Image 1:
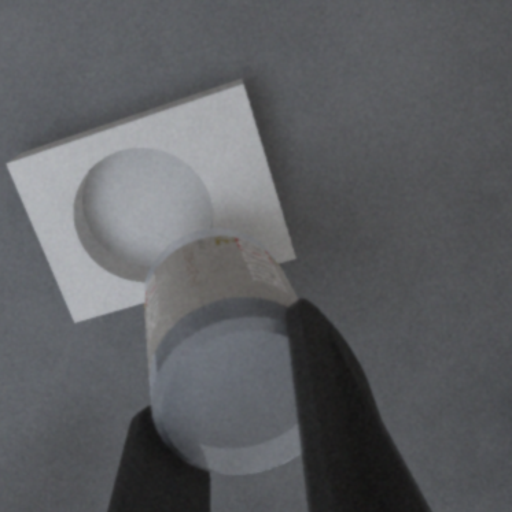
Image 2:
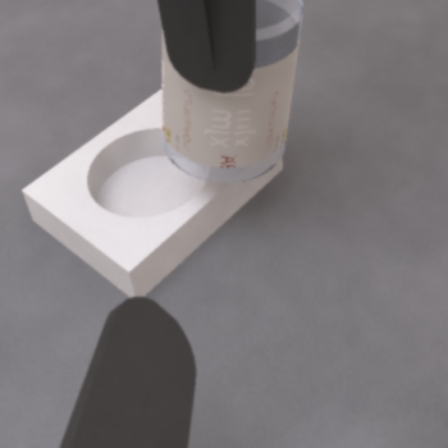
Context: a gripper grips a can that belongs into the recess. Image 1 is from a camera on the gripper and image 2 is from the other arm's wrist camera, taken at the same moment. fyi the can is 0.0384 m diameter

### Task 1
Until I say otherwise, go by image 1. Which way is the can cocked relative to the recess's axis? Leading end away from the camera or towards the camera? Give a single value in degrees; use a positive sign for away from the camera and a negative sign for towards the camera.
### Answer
-1
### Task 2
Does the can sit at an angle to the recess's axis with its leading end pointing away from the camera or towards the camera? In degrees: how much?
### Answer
towards, 1 deg
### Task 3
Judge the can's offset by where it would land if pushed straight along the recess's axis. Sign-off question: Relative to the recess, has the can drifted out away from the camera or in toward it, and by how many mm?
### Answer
Out away from the camera, 12.6 mm
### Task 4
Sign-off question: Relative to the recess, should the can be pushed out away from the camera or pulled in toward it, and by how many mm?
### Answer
In toward the camera, 12.6 mm
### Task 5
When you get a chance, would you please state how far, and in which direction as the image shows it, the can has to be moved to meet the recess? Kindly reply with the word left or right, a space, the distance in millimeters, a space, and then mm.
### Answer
left 23.2 mm
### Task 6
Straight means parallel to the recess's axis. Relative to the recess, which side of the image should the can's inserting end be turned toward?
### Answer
Right
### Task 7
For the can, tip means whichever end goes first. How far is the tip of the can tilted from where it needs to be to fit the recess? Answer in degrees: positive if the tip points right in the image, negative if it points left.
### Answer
-8°
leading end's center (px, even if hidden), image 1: (213, 290)
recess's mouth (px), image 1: (143, 217)
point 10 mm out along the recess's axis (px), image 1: (139, 228)
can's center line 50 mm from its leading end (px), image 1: (243, 394)
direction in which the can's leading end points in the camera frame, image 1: [-0.08, -0.38, 0.92]
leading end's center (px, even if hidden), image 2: (223, 143)
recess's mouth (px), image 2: (148, 170)
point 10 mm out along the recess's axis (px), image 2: (143, 148)
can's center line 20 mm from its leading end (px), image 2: (226, 93)
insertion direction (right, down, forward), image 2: [0.07, 0.78, 0.63]
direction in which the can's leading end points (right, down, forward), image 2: [-0.07, 0.80, 0.60]
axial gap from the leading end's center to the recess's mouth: 14.0 mm
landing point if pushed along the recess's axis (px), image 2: (227, 174)
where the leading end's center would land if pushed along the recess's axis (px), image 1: (214, 271)
